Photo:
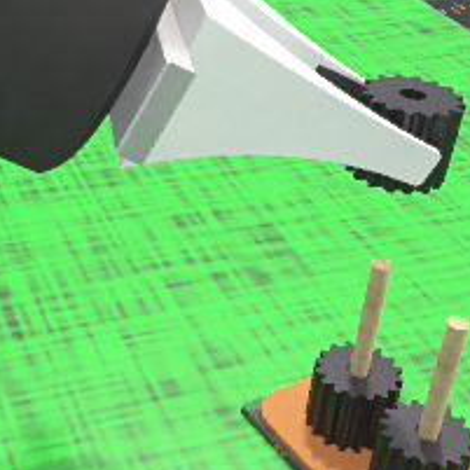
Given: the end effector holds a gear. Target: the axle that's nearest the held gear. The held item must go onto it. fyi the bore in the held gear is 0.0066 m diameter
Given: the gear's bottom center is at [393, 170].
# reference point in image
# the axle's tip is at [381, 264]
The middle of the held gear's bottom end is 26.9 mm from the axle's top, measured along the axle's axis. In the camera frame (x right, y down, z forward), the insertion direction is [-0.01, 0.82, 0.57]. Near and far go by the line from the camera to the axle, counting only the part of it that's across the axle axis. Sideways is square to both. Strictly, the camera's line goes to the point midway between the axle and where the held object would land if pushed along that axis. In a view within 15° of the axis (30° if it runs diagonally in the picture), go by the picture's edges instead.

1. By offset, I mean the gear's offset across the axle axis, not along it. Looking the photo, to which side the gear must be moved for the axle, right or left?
Right
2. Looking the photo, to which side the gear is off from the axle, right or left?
Left
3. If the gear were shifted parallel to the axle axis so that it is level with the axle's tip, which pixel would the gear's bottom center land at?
[375, 257]
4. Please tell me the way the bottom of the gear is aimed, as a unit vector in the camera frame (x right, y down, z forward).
[-0.06, 0.84, 0.53]
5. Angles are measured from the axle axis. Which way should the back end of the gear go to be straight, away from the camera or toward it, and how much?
Toward the camera, 3 degrees.
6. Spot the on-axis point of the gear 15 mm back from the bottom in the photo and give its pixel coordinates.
[407, 117]
